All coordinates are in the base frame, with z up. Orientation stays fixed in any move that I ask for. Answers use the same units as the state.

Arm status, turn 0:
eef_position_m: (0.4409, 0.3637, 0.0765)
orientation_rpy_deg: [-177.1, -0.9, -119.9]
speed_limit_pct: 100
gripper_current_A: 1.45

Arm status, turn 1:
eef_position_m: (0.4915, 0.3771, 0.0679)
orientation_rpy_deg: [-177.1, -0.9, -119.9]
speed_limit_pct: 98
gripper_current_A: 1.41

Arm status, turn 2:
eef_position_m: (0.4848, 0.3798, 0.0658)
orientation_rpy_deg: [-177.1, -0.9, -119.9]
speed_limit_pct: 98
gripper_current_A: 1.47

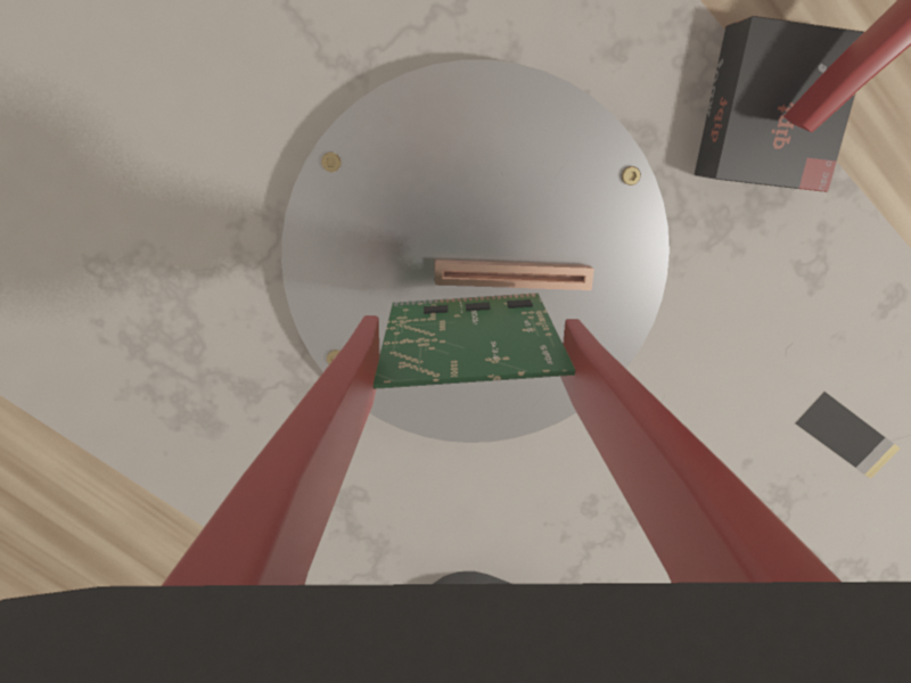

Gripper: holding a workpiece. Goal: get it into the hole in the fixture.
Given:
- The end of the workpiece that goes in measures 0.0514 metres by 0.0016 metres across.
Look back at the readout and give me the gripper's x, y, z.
(0.4848, 0.3798, 0.0658)
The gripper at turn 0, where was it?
(0.4409, 0.3637, 0.0765)
